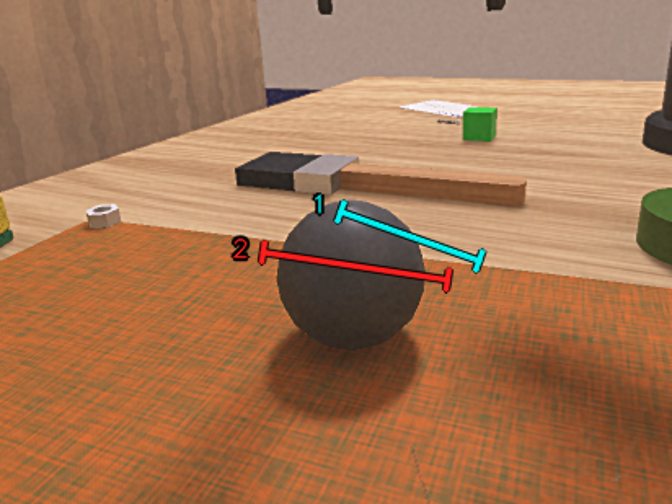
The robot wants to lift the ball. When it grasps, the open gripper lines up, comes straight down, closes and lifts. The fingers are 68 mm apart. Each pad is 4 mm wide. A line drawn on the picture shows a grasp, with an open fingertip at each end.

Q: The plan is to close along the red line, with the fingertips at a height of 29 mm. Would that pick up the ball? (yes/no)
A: yes
